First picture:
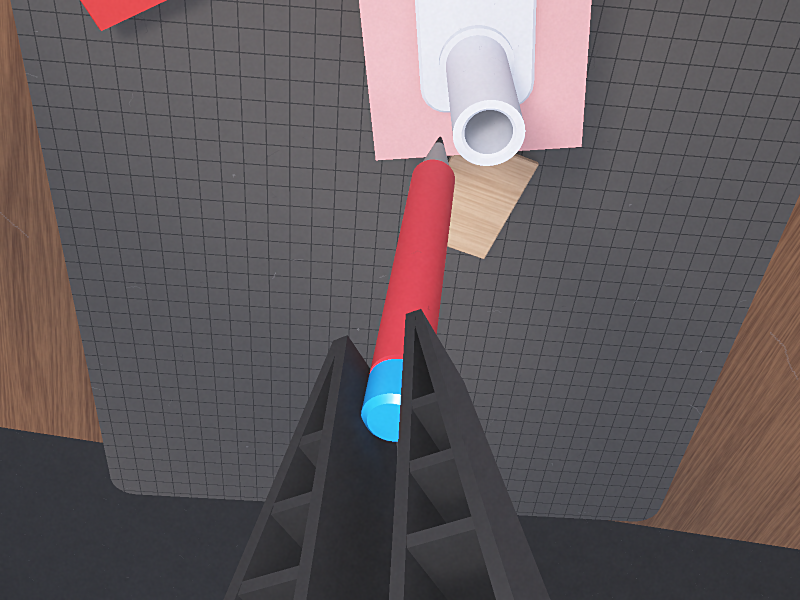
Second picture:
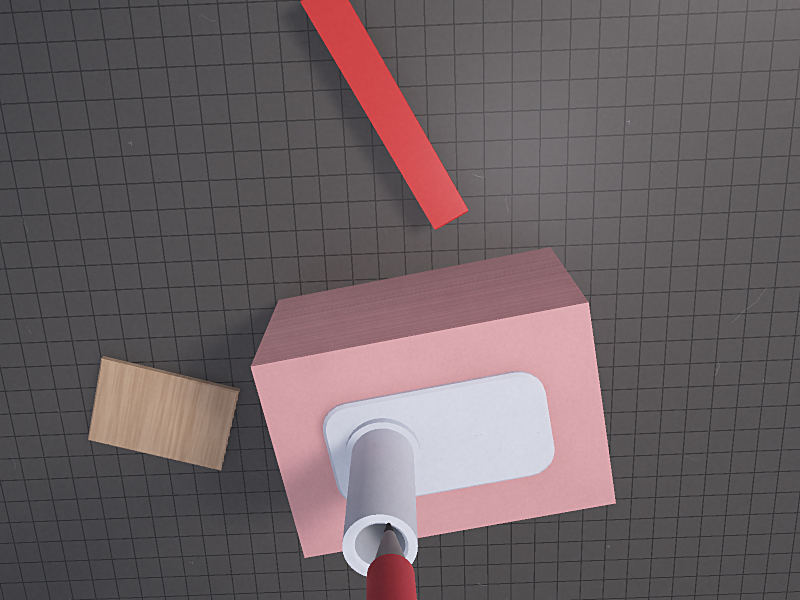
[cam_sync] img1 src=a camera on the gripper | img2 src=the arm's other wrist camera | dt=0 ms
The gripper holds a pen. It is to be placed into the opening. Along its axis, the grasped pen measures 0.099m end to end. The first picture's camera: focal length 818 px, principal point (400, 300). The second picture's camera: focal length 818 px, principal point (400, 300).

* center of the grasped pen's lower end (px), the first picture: (440, 138)
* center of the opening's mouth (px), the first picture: (488, 133)
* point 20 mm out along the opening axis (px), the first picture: (495, 172)
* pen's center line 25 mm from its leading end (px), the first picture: (432, 186)
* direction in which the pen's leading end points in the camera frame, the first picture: [0.11, -0.58, 0.80]
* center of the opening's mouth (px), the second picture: (380, 547)
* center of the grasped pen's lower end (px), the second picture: (388, 524)
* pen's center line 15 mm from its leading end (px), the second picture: (389, 558)
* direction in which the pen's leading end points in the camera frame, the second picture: [-0.03, -0.21, 0.98]
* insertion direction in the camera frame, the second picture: [-0.01, -0.32, 0.95]
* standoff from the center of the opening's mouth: 10.3 mm
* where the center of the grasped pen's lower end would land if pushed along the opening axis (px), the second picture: (389, 499)
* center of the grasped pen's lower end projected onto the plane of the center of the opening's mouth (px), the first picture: (438, 119)

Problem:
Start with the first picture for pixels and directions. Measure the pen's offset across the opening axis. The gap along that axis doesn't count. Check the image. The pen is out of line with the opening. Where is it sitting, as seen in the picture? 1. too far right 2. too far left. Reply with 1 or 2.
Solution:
2

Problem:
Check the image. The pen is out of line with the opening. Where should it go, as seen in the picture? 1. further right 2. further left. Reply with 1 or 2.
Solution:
1

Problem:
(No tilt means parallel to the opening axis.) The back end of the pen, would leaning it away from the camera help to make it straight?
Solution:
Yes

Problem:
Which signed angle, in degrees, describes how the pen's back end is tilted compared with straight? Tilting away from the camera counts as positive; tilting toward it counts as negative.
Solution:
-3°

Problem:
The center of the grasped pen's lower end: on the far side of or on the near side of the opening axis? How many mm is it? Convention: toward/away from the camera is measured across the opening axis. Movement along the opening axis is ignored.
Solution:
6.0 mm to the near side

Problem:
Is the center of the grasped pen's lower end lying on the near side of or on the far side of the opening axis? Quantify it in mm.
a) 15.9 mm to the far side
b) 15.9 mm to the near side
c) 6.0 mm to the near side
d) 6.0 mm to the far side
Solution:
c

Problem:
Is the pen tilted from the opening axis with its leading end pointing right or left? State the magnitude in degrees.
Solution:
6° right

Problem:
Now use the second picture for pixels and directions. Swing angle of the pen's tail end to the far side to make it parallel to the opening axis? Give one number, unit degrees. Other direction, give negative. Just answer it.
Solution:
+6

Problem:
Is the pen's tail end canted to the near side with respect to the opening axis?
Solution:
yes
